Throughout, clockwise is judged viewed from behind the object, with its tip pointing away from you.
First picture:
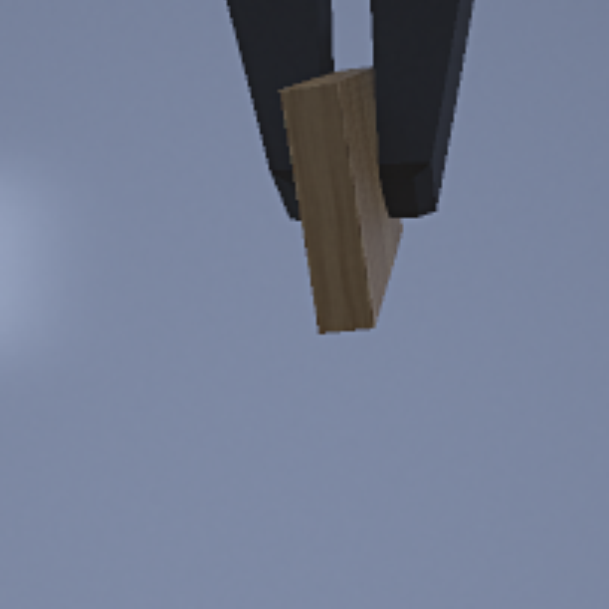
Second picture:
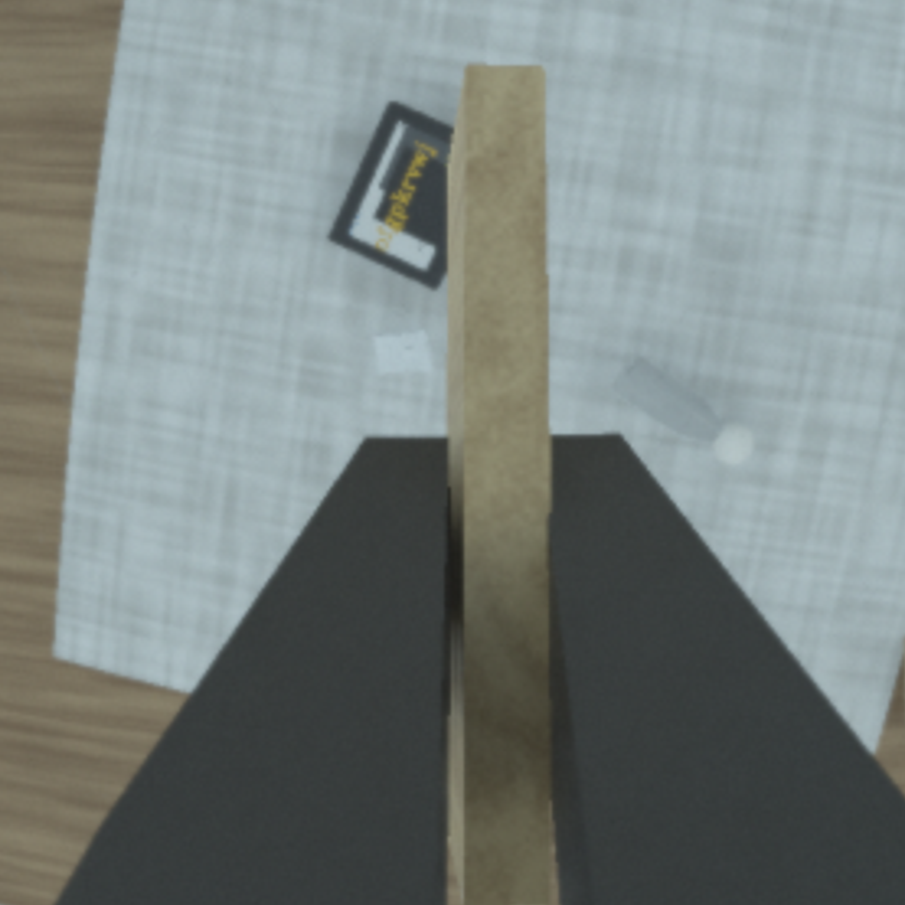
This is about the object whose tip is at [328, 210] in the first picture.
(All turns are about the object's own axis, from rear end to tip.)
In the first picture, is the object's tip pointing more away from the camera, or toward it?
Toward
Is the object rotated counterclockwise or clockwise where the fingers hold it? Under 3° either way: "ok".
Clockwise
